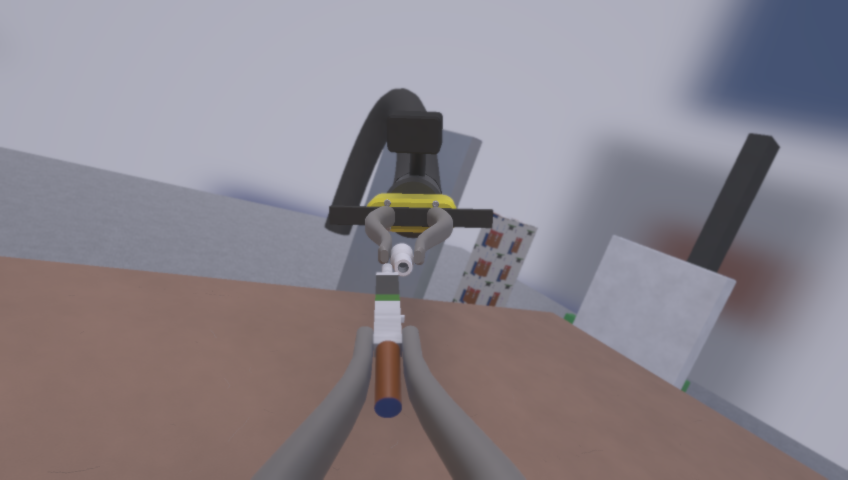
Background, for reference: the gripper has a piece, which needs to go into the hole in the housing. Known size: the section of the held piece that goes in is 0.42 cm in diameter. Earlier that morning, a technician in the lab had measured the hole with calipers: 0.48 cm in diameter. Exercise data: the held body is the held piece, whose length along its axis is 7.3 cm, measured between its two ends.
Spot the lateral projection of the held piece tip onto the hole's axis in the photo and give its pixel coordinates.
(404, 275)

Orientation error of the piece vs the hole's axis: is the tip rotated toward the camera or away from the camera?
Toward

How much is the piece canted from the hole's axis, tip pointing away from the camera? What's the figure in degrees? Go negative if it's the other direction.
-11.7

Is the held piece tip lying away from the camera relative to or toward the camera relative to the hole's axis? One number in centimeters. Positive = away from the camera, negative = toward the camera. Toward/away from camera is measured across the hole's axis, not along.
-0.4

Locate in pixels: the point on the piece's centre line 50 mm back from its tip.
(387, 347)

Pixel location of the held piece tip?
(387, 267)

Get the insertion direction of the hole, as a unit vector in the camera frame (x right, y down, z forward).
[-0.08, -0.22, 0.97]

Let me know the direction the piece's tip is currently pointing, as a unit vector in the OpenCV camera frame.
[-0.08, -0.41, 0.91]

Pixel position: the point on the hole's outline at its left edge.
(397, 267)

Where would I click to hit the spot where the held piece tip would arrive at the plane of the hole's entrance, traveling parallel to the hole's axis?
(387, 260)

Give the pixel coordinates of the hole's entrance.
(403, 267)

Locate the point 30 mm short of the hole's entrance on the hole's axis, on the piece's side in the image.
(406, 290)
